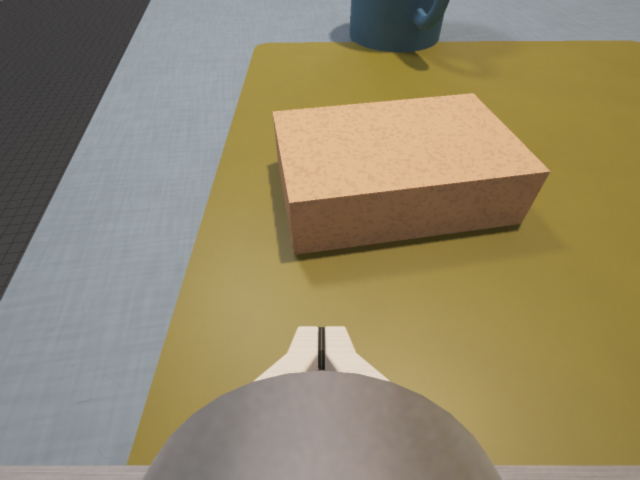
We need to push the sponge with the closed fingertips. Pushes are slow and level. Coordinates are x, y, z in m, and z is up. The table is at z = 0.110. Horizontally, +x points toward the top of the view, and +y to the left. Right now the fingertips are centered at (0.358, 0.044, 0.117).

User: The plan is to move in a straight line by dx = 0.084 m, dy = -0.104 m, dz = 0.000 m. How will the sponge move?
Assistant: It slides, and turns counterclockwise by about 15° (seen from above).

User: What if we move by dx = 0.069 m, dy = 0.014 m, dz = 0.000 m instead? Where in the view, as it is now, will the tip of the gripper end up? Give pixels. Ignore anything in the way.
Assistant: (291, 203)
